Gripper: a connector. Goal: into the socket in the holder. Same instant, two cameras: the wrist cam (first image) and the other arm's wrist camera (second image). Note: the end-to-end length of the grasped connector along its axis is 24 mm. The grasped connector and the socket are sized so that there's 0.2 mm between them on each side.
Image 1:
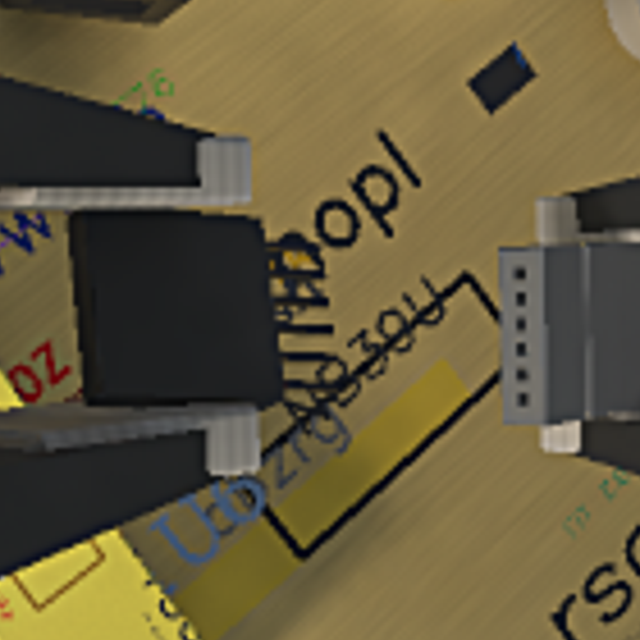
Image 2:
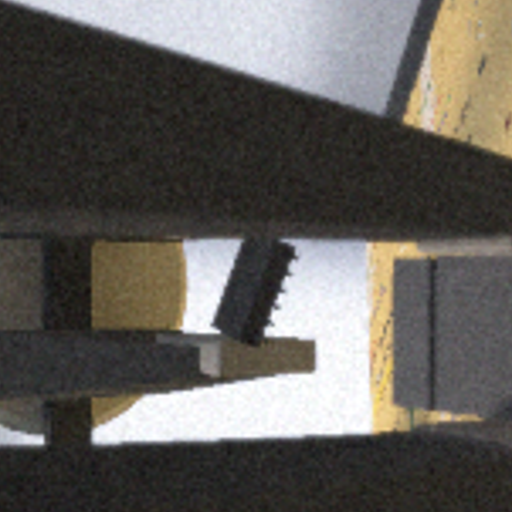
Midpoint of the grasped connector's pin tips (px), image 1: (329, 317)
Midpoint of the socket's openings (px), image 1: (520, 336)
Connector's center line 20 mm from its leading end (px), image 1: (127, 305)
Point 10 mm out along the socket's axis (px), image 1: (461, 343)
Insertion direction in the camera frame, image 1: [0.71, -0.04, 0.71]
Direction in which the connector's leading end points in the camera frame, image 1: [0.85, 0.06, 0.52]
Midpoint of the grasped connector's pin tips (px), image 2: (281, 299)
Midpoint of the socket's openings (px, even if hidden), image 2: (407, 331)
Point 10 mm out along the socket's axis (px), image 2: (361, 328)
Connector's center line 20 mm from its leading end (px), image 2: (243, 285)
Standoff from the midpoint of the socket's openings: 29.7 mm
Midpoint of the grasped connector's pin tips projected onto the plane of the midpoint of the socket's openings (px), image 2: (406, 302)
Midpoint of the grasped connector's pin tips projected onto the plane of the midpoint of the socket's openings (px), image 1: (522, 300)

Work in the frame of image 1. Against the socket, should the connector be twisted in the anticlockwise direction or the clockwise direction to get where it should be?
clockwise

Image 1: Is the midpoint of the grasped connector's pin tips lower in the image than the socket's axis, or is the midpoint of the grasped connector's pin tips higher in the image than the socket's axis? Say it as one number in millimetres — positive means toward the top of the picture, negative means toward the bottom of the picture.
3.6

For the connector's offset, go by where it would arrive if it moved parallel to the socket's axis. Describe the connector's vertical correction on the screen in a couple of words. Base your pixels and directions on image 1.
Move it down

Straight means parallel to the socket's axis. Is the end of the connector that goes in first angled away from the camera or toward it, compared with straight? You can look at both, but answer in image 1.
toward

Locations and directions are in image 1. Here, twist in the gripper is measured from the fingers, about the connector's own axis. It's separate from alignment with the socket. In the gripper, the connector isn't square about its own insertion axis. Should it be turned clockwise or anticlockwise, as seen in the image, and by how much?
clockwise, 19°

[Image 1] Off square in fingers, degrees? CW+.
-19°

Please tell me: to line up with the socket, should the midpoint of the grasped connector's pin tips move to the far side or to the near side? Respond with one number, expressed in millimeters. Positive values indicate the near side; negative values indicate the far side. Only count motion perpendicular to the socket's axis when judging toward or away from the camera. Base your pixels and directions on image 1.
-0.6

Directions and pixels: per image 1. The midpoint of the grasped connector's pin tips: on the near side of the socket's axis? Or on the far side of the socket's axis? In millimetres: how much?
Near side, 0.6 mm

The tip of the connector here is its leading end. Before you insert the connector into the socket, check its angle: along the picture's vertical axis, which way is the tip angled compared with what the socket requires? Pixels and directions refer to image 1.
Down
